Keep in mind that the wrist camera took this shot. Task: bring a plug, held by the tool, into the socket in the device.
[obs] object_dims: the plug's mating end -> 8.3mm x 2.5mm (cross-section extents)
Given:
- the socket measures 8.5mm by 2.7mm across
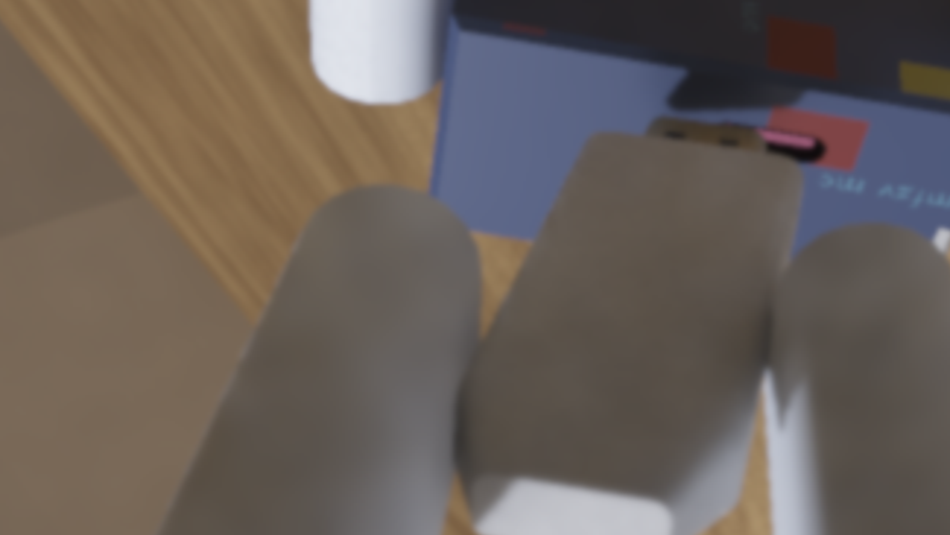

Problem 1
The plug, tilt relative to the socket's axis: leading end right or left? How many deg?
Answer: 7 deg right
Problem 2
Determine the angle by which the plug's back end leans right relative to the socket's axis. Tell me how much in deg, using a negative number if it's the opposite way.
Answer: -7
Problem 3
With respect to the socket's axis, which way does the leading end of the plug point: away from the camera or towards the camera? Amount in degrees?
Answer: 19 deg away
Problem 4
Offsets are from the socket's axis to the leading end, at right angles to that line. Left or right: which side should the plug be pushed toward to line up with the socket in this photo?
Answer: right
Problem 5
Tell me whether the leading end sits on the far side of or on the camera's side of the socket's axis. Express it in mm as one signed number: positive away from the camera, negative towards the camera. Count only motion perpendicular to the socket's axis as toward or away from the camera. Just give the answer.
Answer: -2.1
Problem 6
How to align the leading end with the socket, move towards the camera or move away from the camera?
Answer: Away
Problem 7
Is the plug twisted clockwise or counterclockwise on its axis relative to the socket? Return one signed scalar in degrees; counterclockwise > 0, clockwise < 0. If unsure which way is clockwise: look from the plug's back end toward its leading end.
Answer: 7
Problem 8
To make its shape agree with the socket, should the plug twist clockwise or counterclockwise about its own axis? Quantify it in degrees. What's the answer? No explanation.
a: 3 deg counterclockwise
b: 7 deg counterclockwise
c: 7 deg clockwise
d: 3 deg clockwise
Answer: c
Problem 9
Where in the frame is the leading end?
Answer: (706,137)
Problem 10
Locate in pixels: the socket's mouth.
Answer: (767,143)
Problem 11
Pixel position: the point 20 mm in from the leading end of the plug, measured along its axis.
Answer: (659,268)
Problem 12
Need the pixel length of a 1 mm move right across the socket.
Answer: 14.3
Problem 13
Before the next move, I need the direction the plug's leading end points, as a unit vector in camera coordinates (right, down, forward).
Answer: [0.16, -0.42, 0.89]
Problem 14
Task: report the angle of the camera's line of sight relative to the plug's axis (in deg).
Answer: 24
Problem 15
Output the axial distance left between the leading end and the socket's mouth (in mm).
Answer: 1.8
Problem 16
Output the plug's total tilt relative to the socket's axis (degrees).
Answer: 20
